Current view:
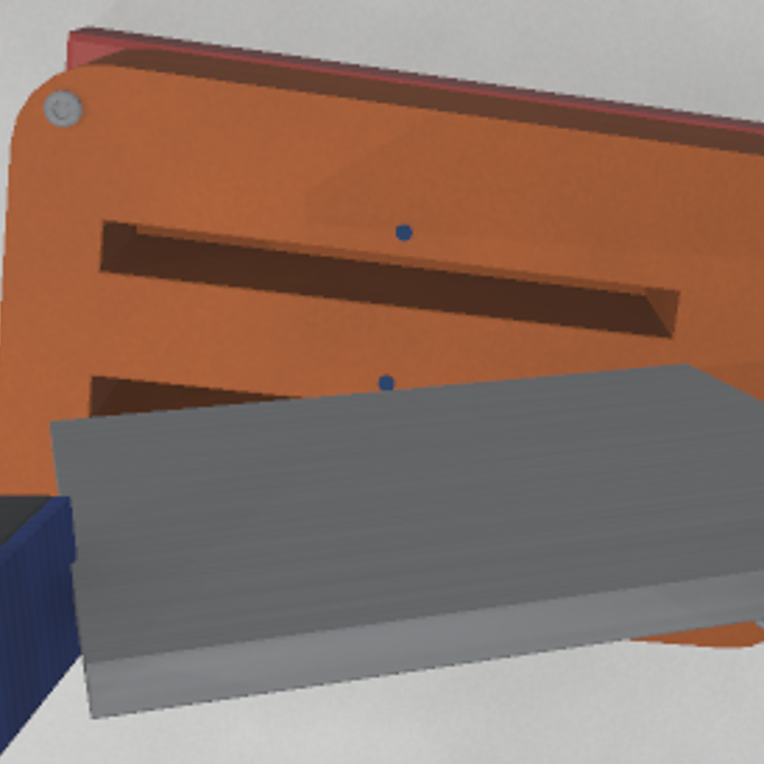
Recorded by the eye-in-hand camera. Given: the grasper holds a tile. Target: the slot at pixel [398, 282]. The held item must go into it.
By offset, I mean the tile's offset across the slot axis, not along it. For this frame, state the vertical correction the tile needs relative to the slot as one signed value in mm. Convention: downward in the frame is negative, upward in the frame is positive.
+6.9 mm
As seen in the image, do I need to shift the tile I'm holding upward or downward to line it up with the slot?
upward
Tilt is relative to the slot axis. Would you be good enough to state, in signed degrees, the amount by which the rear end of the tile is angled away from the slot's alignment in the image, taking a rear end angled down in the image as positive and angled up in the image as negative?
-2°
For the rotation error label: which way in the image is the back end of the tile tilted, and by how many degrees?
Right, 13°
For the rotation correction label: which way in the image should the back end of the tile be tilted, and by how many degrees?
Left, 13°
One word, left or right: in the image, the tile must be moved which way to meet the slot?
right
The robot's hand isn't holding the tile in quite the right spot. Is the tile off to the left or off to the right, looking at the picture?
It's off to the left.
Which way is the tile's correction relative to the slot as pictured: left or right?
Right
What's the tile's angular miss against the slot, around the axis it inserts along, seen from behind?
9 degrees counterclockwise
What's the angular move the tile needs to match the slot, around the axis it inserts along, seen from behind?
9 degrees clockwise
